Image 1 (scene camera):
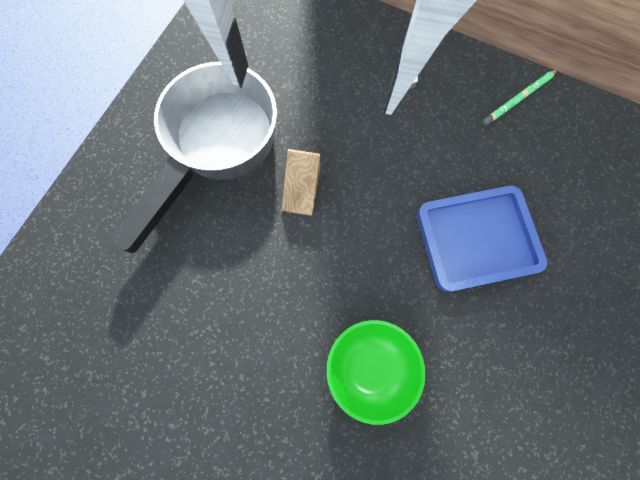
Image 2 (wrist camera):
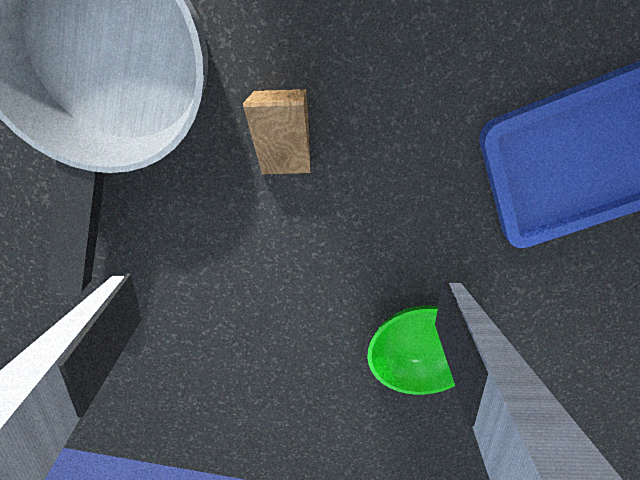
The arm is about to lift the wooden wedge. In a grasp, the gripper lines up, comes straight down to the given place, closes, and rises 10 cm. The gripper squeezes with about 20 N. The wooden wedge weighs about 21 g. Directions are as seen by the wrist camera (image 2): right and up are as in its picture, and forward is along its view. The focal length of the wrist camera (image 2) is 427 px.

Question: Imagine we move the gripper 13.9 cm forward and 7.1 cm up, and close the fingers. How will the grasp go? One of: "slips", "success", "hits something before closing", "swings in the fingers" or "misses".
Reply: success
